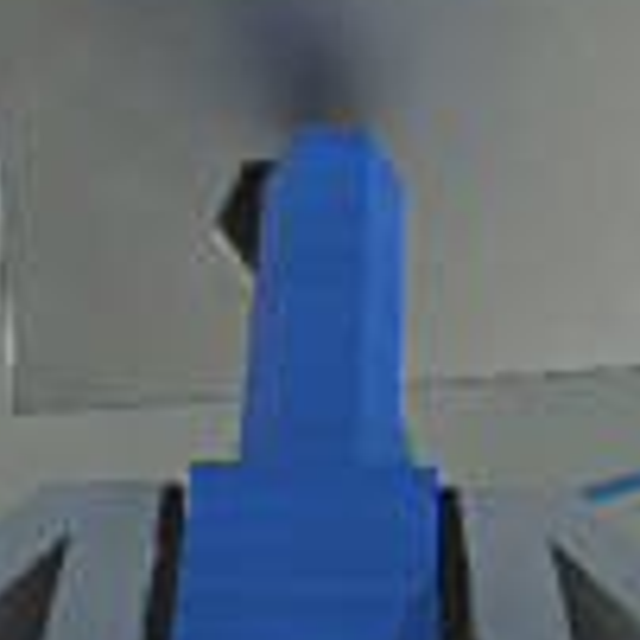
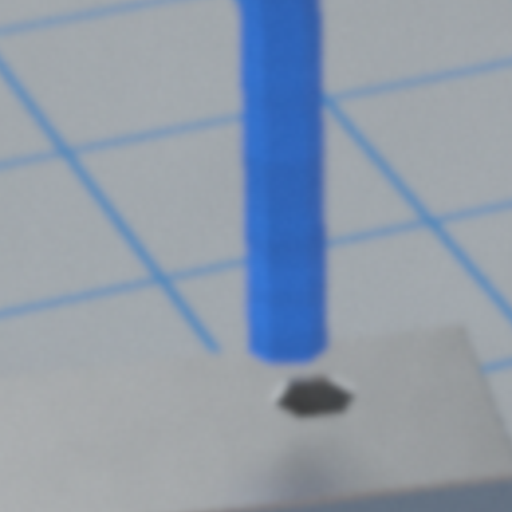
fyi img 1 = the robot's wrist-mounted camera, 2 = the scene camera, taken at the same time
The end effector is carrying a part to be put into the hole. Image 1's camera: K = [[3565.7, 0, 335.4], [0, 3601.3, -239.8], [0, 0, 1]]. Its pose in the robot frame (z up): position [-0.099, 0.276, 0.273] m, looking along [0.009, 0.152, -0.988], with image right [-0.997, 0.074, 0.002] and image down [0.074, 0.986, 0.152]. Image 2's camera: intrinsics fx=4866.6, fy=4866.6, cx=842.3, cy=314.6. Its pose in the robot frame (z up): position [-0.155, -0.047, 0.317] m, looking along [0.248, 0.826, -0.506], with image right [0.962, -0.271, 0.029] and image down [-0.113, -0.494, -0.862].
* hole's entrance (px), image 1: (284, 222)
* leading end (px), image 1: (333, 182)
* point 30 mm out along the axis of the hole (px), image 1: (277, 404)
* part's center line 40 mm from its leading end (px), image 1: (313, 564)
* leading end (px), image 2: (288, 350)
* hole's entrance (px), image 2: (314, 395)
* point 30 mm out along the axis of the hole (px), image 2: (305, 105)
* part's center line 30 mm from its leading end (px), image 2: (281, 35)
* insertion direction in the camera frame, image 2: [-0.03, 0.86, 0.51]
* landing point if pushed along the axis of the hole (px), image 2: (290, 422)
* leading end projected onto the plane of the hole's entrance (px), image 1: (333, 144)
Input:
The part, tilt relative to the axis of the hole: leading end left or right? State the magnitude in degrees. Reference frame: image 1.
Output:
right, 1°
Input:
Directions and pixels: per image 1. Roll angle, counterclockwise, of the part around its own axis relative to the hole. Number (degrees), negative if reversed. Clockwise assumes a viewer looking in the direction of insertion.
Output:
-5
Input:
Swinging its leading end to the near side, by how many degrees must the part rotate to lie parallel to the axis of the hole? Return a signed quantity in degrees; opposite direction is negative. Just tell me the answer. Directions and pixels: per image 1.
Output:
-8
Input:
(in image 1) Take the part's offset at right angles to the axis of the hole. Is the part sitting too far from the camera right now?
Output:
No
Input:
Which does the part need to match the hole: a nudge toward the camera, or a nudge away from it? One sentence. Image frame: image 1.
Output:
It needs a nudge away from the camera.
